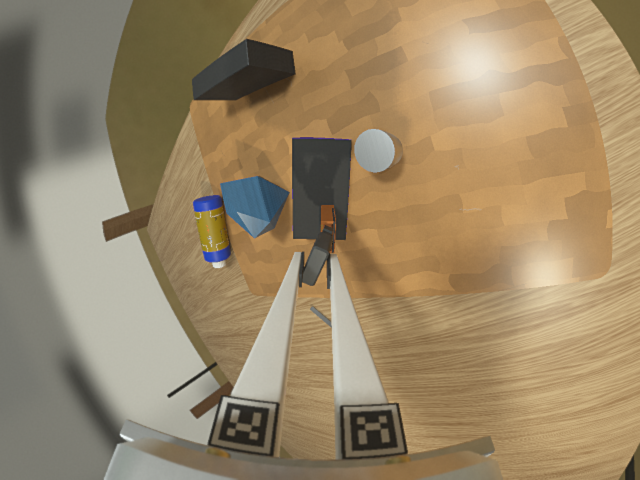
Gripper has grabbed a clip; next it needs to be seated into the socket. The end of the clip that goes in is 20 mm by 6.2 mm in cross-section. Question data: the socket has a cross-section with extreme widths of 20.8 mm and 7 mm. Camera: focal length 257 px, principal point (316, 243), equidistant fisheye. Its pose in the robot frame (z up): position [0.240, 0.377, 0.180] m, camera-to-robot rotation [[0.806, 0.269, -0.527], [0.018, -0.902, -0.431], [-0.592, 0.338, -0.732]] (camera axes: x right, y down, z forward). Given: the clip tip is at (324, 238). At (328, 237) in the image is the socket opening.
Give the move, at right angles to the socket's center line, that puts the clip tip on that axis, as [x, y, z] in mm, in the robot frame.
[2.2, -2.9, -1.6]
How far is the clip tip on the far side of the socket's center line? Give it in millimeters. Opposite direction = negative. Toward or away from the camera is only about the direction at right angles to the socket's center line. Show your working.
Leading end at (324, 238), socket at (328, 237)
Gap along the axis ≈ 7.9 mm
Pushed straight in, it lands at (324, 233)
Its miss has a component of 4.1 px closer to the camera
Scale that way ≈ 1.33 px/mm
Offset = 4.1 / 1.33 = 3.1 mm
So: -3.1
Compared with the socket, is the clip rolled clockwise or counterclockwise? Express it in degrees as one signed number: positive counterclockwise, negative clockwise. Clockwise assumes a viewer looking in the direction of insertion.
-20
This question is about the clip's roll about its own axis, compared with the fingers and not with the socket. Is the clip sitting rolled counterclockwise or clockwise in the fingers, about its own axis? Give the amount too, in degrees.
Clockwise, 18°
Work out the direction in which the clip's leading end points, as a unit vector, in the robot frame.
[-0.44, -0.01, -0.90]
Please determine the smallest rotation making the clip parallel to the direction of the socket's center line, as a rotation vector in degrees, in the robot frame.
[1, 9, 0]
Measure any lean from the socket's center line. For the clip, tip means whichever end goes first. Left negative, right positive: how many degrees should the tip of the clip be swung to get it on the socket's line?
-9°
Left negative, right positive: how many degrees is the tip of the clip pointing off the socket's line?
9°
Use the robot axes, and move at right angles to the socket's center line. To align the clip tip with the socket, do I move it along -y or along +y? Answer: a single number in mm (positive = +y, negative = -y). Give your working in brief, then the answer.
Move right ≈ 2.5 mm, along [0.82, 0.07, -0.57]
Move farther from the camera ≈ 3.1 mm, along [0.06, -1.00, -0.04]
y: 2.5 × 0.07 + 3.1 × -1.0 = -2.9 mm
So: -2.9
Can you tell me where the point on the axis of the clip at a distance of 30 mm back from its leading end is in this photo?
(316, 259)
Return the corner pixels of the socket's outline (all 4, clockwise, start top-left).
(323, 223), (333, 223), (332, 251), (322, 250)
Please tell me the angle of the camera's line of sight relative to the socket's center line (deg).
24°
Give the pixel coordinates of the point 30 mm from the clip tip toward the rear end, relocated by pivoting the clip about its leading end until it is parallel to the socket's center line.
(324, 260)
